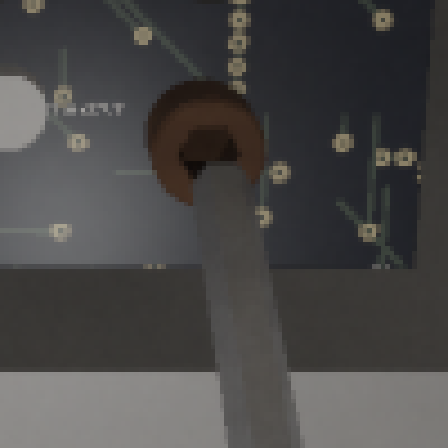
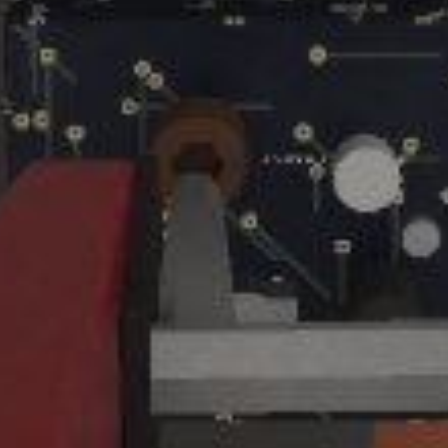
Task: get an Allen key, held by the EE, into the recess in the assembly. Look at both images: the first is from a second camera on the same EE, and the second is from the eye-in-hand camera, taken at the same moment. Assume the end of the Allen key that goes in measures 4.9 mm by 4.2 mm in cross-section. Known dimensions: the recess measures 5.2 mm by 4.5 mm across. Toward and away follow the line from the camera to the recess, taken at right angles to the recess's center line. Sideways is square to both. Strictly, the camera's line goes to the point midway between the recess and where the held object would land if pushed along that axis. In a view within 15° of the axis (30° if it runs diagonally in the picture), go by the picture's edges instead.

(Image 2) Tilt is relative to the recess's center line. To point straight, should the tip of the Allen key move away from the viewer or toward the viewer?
toward

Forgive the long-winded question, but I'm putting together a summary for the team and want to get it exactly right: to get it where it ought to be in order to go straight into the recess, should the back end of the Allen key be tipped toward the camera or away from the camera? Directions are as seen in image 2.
Away
